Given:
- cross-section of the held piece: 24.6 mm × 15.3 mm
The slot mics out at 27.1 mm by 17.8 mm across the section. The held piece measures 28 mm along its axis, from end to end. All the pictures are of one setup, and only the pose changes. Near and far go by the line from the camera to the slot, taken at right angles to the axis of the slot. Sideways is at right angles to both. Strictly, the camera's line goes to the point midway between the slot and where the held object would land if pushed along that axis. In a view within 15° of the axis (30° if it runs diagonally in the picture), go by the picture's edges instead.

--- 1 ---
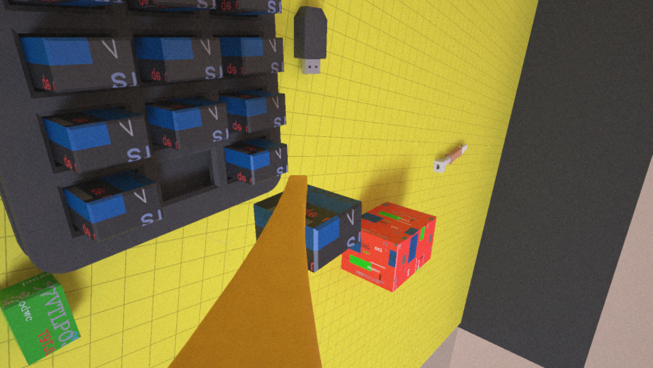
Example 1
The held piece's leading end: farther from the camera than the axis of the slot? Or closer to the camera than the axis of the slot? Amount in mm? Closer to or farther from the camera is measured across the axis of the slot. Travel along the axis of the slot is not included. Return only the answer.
0.0 mm
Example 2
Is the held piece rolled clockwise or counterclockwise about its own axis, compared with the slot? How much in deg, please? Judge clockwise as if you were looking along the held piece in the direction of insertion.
0°
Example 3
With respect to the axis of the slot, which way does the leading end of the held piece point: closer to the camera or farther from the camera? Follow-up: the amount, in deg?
0°
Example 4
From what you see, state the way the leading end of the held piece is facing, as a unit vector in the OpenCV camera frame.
[-0.77, -0.23, 0.59]

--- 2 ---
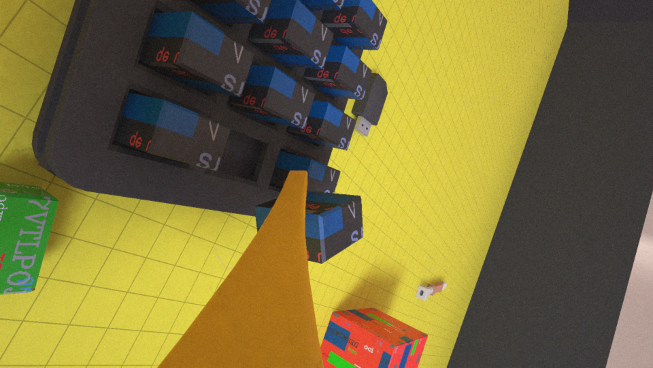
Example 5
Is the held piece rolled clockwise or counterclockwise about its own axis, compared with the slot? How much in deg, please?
22° counterclockwise
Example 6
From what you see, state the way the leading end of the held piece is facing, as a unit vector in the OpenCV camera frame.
[-0.82, -0.06, 0.57]

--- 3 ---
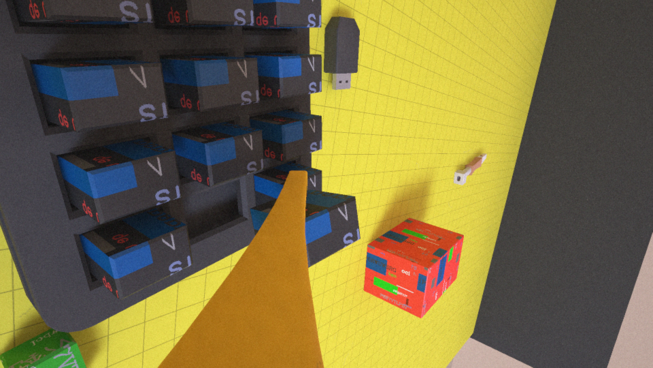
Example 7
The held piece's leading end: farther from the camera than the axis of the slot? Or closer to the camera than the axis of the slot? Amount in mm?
2.6 mm farther
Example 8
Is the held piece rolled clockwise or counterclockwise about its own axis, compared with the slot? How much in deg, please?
0°
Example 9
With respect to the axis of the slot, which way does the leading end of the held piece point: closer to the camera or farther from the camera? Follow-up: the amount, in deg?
12° farther
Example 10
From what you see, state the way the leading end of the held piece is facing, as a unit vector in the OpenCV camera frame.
[-0.69, -0.09, 0.72]

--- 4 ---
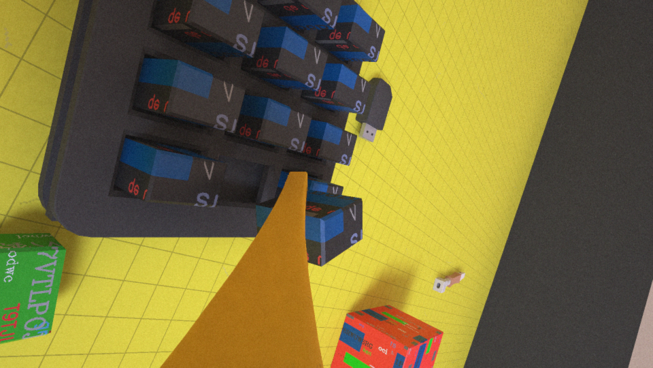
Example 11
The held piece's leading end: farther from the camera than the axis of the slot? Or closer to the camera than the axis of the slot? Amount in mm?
1.0 mm closer
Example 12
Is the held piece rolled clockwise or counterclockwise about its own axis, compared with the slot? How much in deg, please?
18° counterclockwise
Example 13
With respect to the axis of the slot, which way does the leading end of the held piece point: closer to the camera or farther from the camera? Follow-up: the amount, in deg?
2° closer
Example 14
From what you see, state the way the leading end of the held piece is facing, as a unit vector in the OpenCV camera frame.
[-0.82, -0.12, 0.56]

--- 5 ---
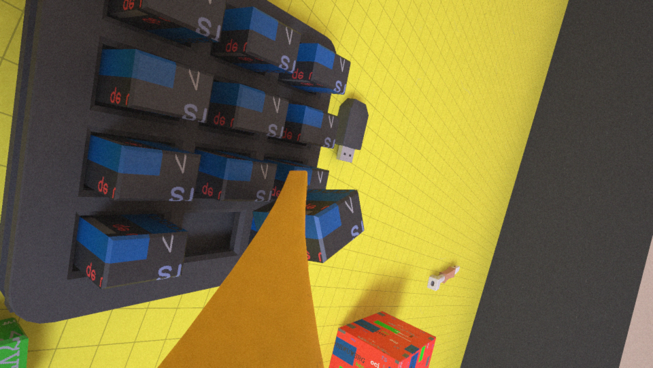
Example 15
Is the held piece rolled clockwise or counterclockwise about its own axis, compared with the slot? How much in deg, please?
20° counterclockwise
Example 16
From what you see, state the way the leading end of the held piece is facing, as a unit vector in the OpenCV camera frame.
[-0.80, 0.00, 0.60]

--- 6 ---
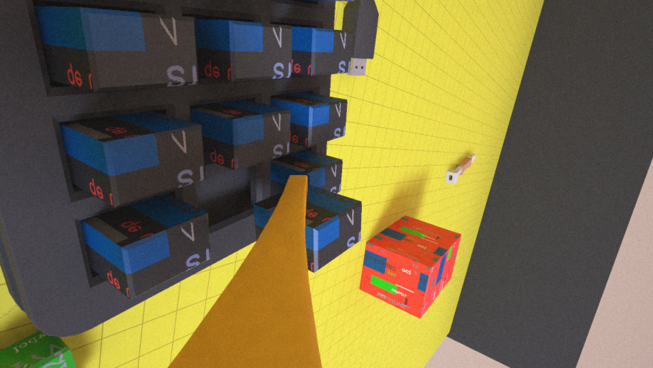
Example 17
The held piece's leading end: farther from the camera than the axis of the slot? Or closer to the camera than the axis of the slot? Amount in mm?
9.2 mm farther
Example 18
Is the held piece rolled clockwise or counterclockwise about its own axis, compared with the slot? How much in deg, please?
2° counterclockwise
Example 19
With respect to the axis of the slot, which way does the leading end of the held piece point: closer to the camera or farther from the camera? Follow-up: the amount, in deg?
4° farther
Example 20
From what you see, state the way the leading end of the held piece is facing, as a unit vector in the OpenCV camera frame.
[-0.77, -0.23, 0.59]

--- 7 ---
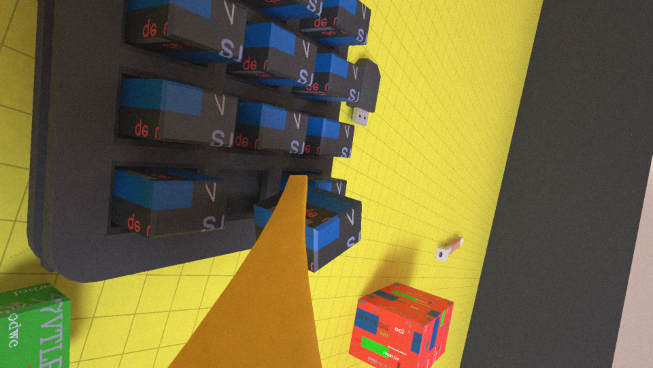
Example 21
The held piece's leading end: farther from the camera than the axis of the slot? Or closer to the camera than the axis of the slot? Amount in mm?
1.8 mm farther
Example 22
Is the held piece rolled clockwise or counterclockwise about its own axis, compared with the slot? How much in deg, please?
17° counterclockwise
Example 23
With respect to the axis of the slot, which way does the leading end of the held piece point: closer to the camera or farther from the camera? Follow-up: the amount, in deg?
2° farther
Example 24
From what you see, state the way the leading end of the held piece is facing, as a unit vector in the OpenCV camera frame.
[-0.77, -0.23, 0.59]

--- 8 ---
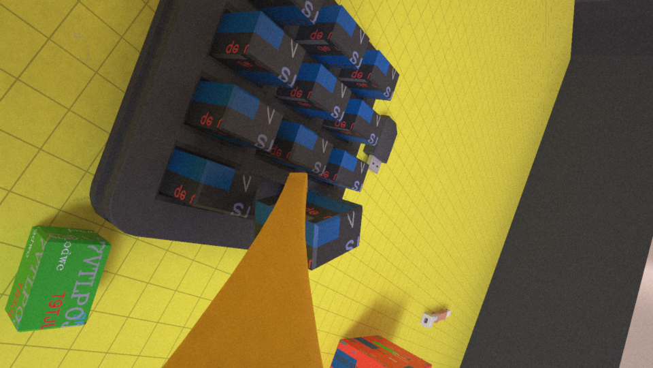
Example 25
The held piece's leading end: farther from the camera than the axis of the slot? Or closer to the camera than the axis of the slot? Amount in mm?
17.3 mm closer
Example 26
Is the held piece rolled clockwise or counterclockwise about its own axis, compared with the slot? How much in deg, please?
24° counterclockwise
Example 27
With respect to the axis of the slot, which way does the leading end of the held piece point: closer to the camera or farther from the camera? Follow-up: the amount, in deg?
0°
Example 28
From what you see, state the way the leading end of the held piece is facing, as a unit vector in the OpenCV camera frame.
[-0.77, -0.23, 0.60]
